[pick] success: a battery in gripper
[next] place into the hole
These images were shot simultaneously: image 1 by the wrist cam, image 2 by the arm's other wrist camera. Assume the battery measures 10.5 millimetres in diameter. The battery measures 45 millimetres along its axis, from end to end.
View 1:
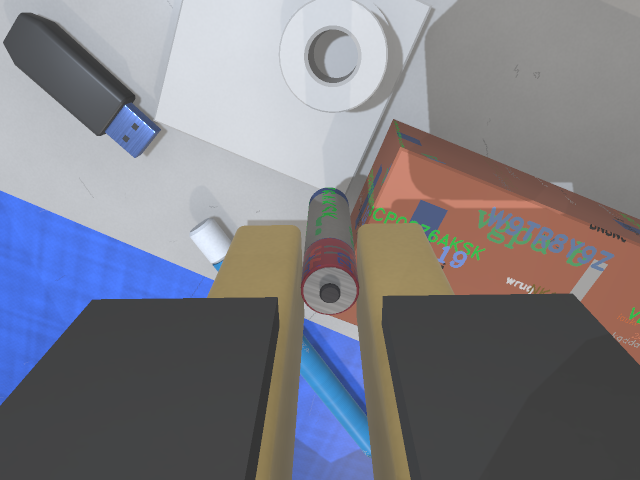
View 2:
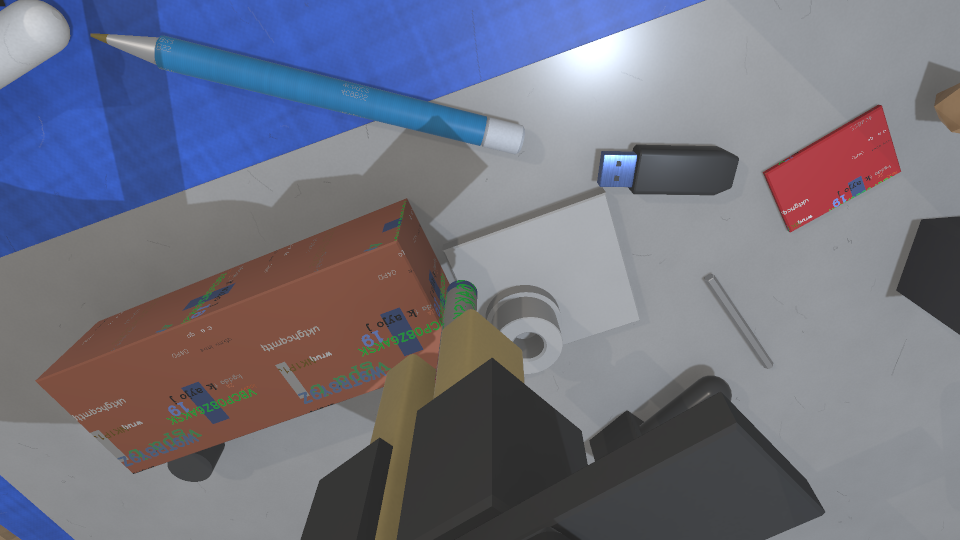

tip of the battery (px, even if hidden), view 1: (328, 205)
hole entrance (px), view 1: (332, 57)
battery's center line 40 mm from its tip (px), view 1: (329, 280)
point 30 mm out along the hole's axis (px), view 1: (320, 66)
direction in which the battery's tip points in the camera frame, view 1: [0.01, -0.41, 0.91]
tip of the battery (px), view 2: (462, 292)
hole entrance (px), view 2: (528, 347)
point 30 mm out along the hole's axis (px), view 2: (539, 402)
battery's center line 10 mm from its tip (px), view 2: (460, 309)
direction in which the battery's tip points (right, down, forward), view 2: [0.01, -0.53, 0.85]
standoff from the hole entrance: 4 mm
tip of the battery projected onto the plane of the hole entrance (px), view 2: (461, 285)
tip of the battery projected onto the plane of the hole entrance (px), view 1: (330, 200)
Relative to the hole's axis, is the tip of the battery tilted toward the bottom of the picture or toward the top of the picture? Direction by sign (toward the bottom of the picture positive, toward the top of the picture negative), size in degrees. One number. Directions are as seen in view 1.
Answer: 0.3
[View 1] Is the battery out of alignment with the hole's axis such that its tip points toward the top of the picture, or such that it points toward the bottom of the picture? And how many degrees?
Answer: down, 0.3°
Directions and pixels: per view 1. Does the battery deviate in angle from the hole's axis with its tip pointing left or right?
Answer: left
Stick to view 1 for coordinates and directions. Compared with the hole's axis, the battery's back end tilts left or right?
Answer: right
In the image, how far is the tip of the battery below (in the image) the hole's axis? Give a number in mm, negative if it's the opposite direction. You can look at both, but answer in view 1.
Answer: 36
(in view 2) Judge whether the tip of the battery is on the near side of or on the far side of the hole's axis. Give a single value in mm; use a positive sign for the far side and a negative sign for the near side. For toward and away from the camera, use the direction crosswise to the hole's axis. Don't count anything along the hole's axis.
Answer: -30
